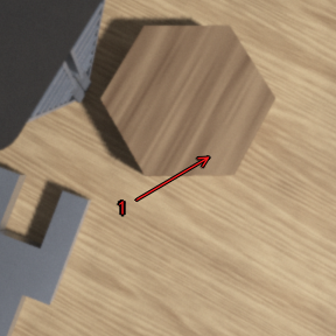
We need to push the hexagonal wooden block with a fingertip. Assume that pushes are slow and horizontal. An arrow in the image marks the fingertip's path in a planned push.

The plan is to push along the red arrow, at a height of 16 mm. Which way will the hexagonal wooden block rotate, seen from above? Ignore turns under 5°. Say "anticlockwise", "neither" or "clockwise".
anticlockwise
